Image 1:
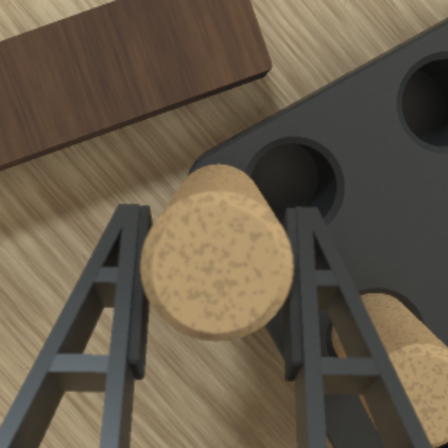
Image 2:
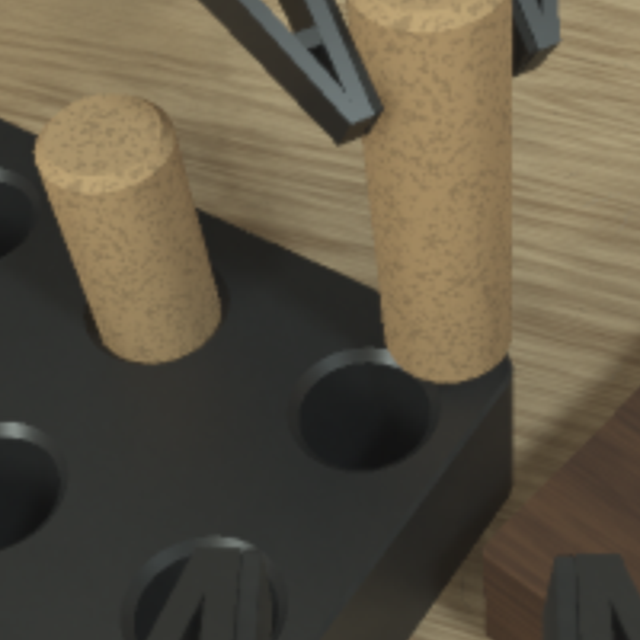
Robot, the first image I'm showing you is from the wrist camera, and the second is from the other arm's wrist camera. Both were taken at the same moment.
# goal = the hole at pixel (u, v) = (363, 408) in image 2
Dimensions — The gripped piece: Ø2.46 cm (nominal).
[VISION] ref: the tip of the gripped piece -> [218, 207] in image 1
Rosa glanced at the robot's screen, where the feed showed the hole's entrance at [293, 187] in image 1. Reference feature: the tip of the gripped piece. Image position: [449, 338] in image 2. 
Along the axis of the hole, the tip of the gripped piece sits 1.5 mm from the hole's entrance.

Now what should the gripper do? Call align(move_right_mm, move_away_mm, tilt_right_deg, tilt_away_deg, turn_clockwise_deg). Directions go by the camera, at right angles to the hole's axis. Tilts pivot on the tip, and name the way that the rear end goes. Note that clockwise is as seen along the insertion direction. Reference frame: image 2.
align(-17.6, -13.6, 0, 0, 0)
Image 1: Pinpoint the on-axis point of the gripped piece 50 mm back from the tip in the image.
[217, 235]
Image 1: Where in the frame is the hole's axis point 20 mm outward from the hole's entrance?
[302, 194]
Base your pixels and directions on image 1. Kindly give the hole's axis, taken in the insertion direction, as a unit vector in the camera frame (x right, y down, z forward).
[-0.02, -0.06, 1.00]
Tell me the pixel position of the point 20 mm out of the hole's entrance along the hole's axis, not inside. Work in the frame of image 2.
[354, 341]
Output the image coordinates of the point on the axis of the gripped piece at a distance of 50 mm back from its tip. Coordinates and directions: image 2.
[437, 145]
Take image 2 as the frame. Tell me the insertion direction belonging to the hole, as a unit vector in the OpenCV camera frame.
[0.04, 0.55, 0.83]
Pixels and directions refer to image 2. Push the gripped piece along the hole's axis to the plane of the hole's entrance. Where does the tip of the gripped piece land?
[449, 343]
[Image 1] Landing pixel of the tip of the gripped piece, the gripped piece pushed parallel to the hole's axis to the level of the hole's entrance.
[218, 206]
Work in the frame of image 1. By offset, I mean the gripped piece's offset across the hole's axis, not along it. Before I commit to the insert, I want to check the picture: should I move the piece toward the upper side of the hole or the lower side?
Move it toward the upper side in the picture.
